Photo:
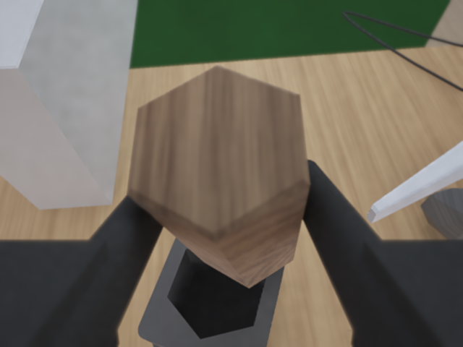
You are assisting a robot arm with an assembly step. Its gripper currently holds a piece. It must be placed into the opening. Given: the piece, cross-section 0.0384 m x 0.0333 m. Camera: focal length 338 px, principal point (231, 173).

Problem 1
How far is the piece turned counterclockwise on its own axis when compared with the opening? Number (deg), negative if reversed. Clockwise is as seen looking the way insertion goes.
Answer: 17.1

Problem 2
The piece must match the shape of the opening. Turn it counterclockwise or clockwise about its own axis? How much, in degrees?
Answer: clockwise, 17.1°

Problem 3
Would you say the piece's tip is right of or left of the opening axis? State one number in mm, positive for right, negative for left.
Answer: 11.8

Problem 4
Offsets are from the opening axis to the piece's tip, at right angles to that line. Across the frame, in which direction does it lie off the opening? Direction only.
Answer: right

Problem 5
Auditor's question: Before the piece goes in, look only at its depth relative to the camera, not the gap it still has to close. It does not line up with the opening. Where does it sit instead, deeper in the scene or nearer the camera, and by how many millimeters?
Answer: Deeper in the scene, 16.8 mm

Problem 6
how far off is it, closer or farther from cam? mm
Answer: farther, 16.8 mm

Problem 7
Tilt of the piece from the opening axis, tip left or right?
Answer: right

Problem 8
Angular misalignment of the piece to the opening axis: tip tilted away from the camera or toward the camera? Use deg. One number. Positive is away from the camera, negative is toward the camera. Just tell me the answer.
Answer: 7.2

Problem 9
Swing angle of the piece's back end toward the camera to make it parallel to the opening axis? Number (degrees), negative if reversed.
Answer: -7.2
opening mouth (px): (217, 285)
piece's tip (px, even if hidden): (247, 236)
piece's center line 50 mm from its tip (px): (232, 189)
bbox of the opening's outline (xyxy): [169, 240, 265, 337]
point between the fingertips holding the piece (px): (234, 183)
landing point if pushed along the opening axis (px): (247, 242)
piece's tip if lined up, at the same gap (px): (217, 281)
